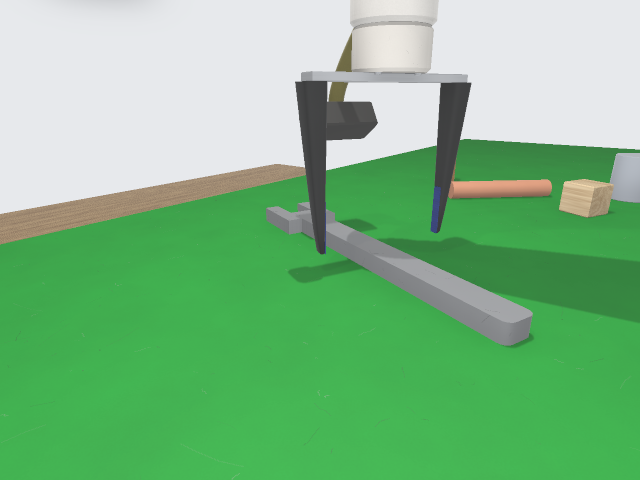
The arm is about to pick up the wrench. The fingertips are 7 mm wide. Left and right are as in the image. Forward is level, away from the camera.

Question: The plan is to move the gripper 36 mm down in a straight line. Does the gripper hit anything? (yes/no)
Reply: yes
